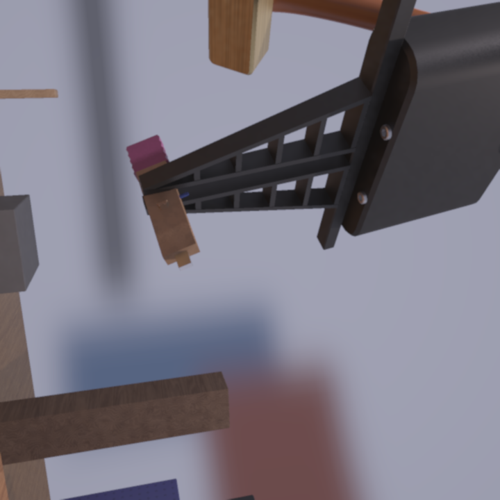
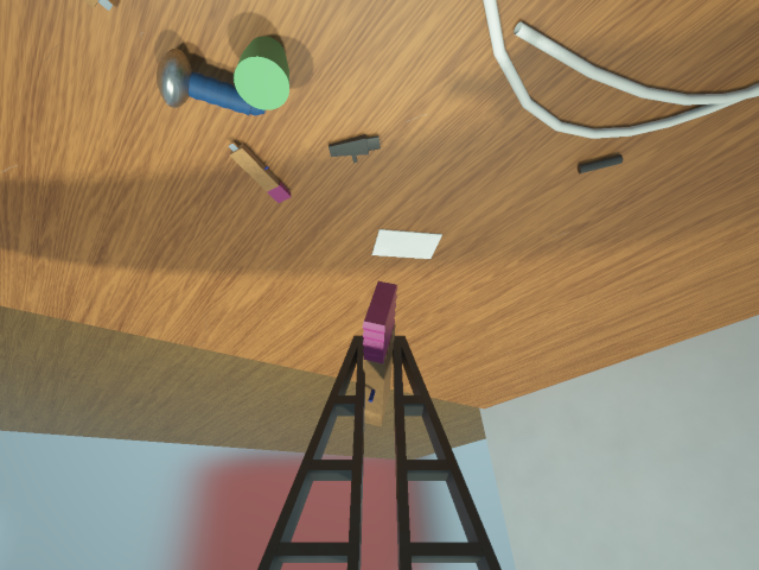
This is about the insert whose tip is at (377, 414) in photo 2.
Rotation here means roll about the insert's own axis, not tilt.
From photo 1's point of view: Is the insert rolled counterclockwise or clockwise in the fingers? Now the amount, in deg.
counterclockwise, 14°

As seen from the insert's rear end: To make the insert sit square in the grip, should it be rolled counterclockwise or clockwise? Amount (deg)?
counterclockwise, 14°

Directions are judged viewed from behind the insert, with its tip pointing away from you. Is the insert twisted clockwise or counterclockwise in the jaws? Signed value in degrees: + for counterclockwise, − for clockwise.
-14
